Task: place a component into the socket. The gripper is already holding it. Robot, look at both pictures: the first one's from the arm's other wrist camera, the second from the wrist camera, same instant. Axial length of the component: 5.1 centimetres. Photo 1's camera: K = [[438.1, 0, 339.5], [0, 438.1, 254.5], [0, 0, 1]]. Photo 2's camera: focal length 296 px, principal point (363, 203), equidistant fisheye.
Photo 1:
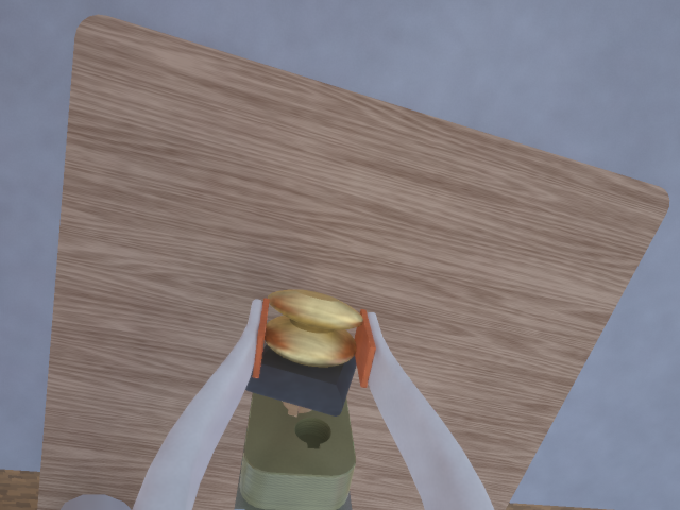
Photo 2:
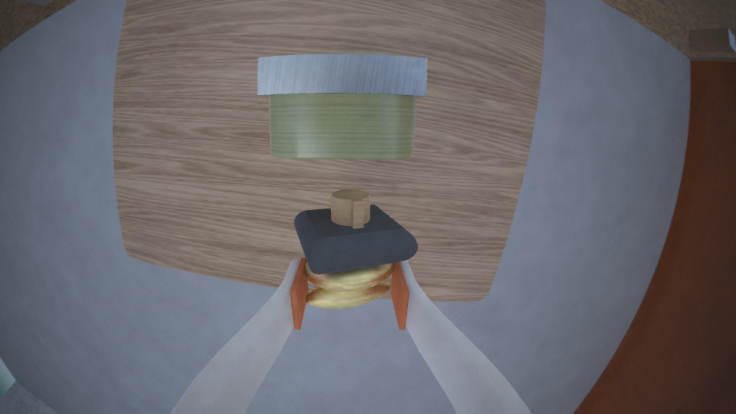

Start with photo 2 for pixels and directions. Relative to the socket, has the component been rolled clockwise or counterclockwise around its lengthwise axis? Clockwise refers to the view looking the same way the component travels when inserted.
Clockwise
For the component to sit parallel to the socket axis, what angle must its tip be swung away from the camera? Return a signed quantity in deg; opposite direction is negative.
0.0
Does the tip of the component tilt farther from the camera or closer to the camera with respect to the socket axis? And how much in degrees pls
0.0°
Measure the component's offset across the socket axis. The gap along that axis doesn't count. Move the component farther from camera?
Yes
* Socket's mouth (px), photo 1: (313, 430)
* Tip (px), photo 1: (299, 401)
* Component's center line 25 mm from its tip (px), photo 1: (307, 352)
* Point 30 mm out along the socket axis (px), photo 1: (323, 374)
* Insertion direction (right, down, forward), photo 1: [-0.17, 0.93, 0.33]
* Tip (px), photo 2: (350, 194)
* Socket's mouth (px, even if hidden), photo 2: (328, 148)
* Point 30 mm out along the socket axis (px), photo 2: (328, 223)
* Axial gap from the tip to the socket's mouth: 17 mm
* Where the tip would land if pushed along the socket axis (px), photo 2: (351, 149)
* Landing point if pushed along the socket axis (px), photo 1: (294, 432)
